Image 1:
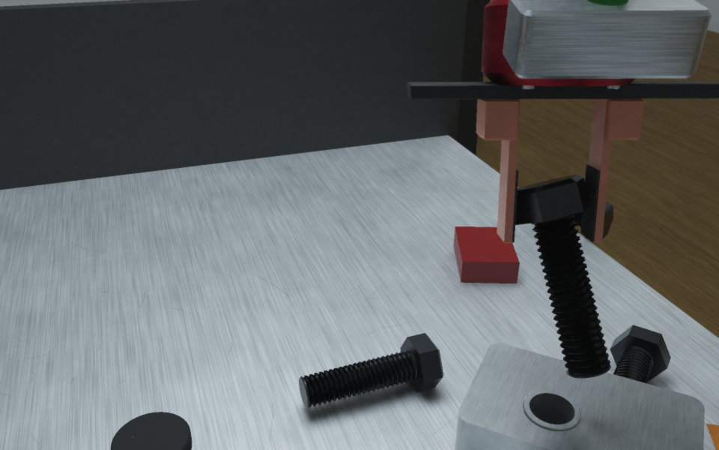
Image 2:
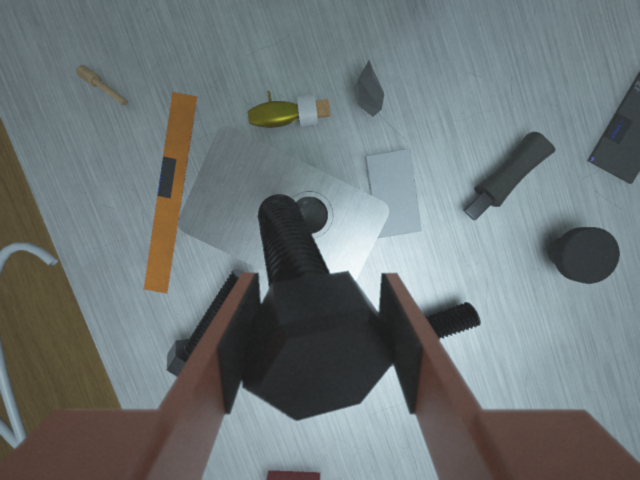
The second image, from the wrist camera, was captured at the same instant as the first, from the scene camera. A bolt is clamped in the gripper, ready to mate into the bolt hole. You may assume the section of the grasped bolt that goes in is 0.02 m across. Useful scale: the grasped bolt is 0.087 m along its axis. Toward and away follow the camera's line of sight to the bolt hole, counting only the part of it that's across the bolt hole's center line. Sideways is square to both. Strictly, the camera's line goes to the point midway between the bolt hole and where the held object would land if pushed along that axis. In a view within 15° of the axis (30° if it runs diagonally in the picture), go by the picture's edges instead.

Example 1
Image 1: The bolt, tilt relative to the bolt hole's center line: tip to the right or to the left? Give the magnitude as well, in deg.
23 degrees right
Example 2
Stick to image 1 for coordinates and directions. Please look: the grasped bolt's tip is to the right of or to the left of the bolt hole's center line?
right
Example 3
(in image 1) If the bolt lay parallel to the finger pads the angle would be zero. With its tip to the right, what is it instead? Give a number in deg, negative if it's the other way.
14
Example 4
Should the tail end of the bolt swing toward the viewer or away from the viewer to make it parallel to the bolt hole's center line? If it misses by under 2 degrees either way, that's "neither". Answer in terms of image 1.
toward
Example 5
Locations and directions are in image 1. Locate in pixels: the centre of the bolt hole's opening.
(551, 408)
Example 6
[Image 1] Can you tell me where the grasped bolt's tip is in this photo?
(589, 370)
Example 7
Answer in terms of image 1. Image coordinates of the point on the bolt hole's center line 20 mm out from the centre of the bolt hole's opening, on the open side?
(558, 375)
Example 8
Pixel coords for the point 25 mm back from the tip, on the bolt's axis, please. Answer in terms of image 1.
(576, 317)
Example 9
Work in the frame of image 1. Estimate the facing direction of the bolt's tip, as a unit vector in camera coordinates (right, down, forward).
[0.25, 0.97, 0.05]
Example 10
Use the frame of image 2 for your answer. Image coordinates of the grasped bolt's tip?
(278, 213)
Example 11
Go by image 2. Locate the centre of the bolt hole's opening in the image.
(309, 215)
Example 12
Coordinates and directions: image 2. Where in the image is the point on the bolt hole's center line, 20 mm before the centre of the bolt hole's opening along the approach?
(307, 214)
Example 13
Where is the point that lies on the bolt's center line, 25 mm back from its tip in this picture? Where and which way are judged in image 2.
(286, 237)
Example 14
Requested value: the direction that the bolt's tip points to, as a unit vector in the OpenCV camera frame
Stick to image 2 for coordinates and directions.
[-0.24, -0.48, 0.84]
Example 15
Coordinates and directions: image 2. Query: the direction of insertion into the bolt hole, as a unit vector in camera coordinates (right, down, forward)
[0.01, -0.08, 1.00]
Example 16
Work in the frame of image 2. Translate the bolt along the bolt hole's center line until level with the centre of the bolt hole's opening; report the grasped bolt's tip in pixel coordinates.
(285, 213)
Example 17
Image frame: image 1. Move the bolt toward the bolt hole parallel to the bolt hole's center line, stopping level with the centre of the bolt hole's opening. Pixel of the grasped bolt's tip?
(580, 409)
